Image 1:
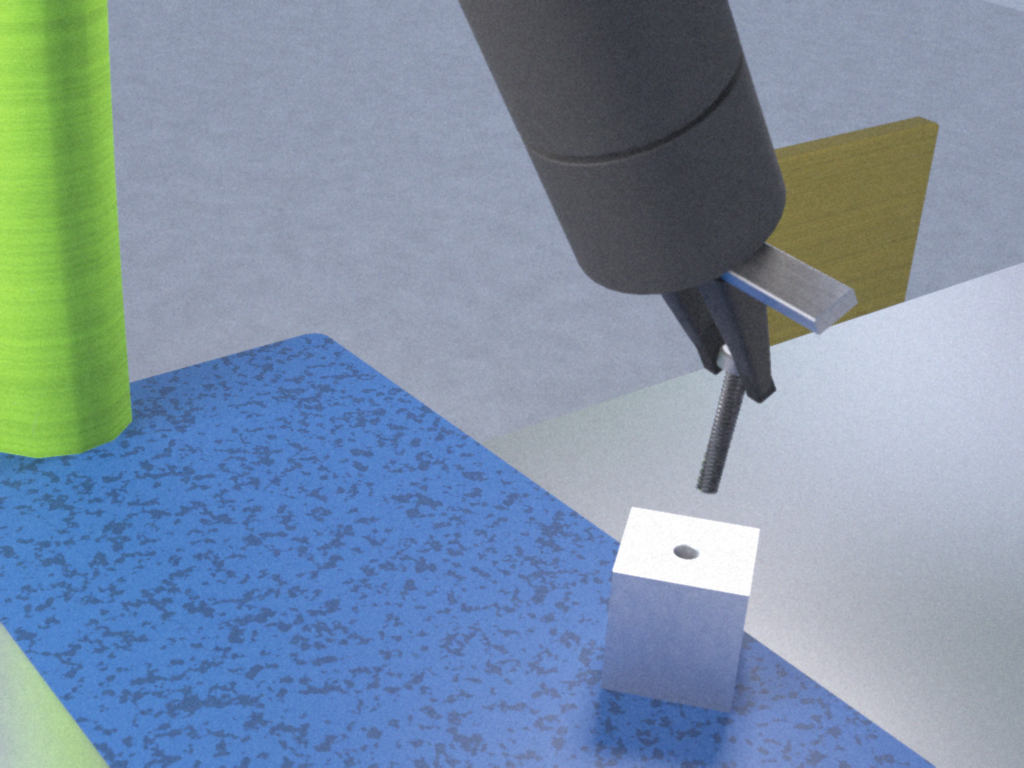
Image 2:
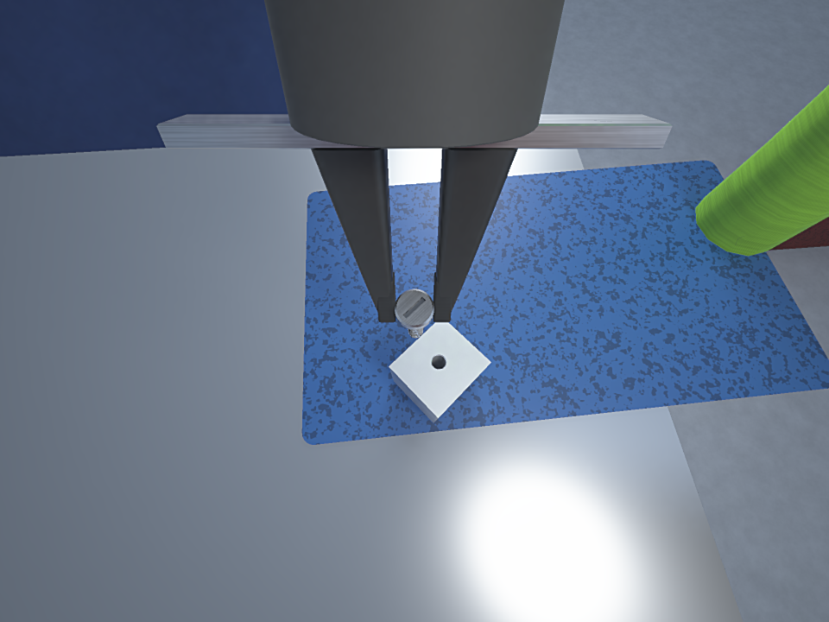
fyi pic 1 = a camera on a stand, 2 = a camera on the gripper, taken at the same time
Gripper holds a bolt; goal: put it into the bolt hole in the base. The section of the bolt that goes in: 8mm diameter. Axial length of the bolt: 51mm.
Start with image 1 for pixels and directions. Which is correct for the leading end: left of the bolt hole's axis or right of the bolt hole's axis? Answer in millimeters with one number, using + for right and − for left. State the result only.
+3.9
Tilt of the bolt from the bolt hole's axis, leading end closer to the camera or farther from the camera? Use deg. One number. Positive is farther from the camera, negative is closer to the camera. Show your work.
Leading end at x=706, y=489
30 mm back along its center line: x=727, y=410
If it were straight, that would be at x=716, y=411
The difference has a component of 3.9 px farther from the camera
At about 1.46 px/mm, that's 3.9 / 1.46 = 2.7 mm
Its top leans asin(2.7 / 30) = 5° that way, so its leading end points closer to the camera
Answer: -5
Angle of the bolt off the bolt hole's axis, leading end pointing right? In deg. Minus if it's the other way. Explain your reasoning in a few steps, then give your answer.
Leading end at x=706, y=489
30 mm back along its center line: x=727, y=410
If it were straight, that would be at x=716, y=411
The difference has a component of 10.8 px right
At about 3.08 px/mm, that's 10.8 / 3.08 = 3.5 mm
Its top leans asin(3.5 / 30) = 7° that way, so its leading end points left
Answer: -7
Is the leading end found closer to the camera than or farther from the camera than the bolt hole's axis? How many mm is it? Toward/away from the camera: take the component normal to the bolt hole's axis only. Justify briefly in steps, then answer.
Image 1: leading end at x=706, y=489, bolt hole at x=686, y=551
Image 2: leading end at x=415, y=330, bolt hole at x=438, y=362
Let g be the gap along the axis, d the offset away from image 1's camera, and s the offset to the right in image 1
s ≈ 3.9 mm
In image 1 it looks 21.6 mm out along the axis: 0.83 g + 0.56 d = 21.6
In image 2 it looks -16.3 mm across the axis (right is positive): 0.91 d - 0.42 s = -16.3
Solving: g = 36.9 mm, d = -16.1 mm
Answer: closer, 16.1 mm
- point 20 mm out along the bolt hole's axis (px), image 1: x=692, y=505
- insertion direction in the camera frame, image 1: [-0.05, 0.88, 0.47]
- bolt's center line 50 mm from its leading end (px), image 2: x=414, y=308
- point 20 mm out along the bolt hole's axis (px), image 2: x=441, y=354
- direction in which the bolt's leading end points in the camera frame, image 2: [0.01, 0.23, 0.97]
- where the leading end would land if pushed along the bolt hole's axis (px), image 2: x=415, y=349
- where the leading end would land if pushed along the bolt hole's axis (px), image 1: x=693, y=579
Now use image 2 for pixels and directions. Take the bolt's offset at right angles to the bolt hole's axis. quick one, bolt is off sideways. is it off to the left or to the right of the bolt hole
to the left
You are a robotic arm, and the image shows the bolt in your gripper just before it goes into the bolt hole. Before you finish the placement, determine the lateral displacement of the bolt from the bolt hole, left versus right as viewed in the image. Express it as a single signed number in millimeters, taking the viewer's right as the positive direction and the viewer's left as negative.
-14.5 mm
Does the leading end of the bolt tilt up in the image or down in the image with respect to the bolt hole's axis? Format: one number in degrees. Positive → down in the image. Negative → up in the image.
-8
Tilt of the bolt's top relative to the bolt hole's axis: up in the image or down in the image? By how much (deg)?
down, 8 degrees
